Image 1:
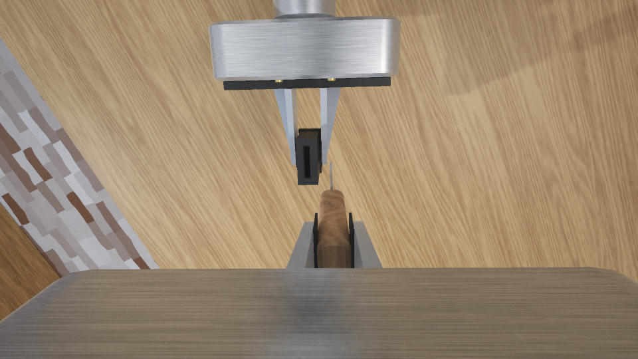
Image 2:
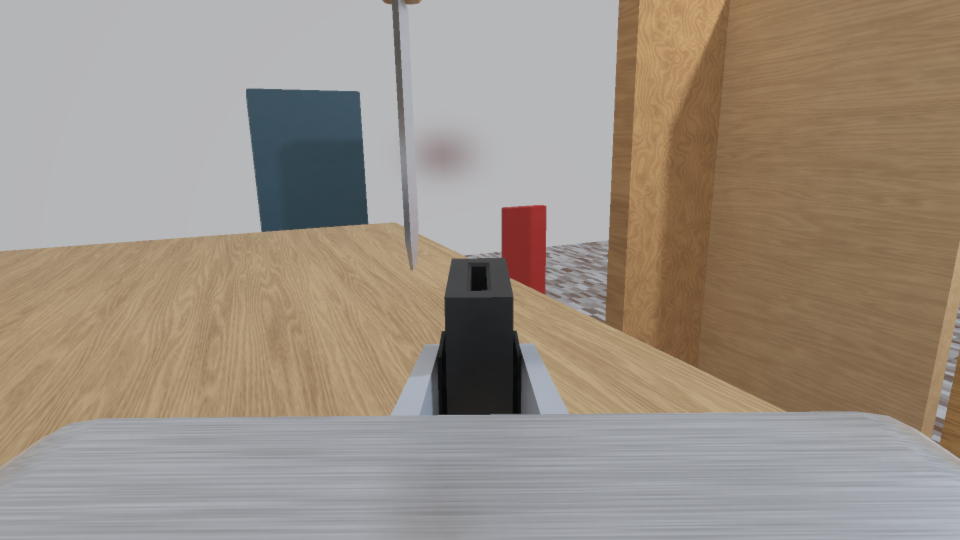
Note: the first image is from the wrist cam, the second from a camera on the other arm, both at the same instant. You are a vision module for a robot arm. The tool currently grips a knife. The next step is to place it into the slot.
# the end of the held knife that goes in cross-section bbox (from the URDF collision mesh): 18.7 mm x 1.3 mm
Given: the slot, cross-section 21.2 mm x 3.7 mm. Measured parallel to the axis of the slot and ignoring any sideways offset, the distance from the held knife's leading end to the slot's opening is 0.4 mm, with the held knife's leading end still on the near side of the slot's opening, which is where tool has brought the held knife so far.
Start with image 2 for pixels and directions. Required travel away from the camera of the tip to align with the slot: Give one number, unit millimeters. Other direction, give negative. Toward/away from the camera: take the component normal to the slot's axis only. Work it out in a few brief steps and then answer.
Image 2: tip at (413, 265), slot at (478, 275)
Image 1: tip at (331, 173), slot at (307, 162)
Let g be the gap along the axis, d the offset away from image 2's camera, and s the offset to the right in image 2
s ≈ -15.1 mm
In image 2 it looks 2.6 mm out along the axis: 0.96 g + 0.28 d + 0.02 s = 2.6
In image 1 it looks 3.0 mm out along the axis: 0.23 g + 0.91 d + 0.35 s = 3.0
Solving: g = 0.4 mm, d = 9.0 mm
So: -9.0

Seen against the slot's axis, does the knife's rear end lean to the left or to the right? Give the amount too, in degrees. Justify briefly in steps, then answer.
Tip at (413, 265)
50 mm back along its center line: (402, 41)
If it were straight, that would be at (404, 41)
The difference has a component of 1.5 px to the left
At about 4.68 px/mm, that's 1.5 / 4.68 = 0.3 mm
Its rear end leans asin(0.3 / 50) = 0° that way
So: 0°

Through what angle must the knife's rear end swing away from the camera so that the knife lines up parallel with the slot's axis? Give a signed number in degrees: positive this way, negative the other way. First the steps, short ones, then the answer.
If it were straight, the knife would be seen about 75° from end-on
It's seen about 74° from end-on
Its rear end leans 75 - 74 = 1° nearer to the camera, so its tip points further from the camera
So: 1
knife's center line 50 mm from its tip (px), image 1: (331, 197)
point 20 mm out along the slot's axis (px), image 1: (305, 169)
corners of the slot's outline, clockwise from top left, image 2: (471, 263), (486, 263), (487, 289), (470, 289)
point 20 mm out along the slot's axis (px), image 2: (478, 186)
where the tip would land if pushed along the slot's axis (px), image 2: (414, 266)
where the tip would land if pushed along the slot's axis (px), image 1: (331, 173)
